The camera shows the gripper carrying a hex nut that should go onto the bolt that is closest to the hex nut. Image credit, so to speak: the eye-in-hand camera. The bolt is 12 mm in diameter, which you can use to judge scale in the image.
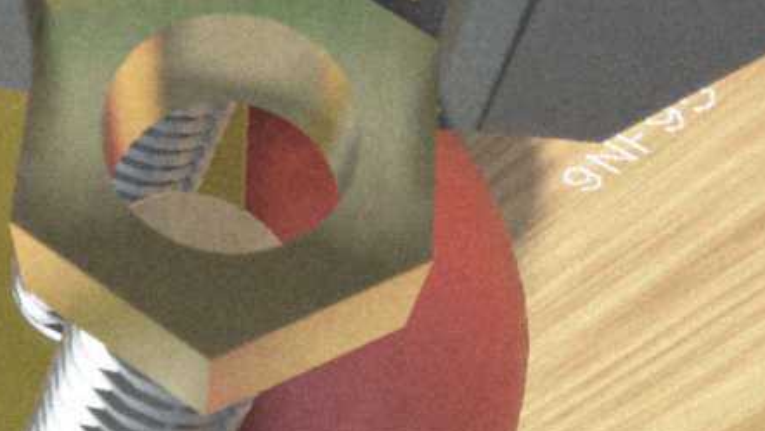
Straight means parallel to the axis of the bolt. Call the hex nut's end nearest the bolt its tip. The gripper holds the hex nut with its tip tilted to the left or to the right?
The tip is tilted to the right.
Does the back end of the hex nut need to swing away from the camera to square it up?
Yes
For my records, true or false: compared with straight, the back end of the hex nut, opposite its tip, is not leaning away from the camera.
True
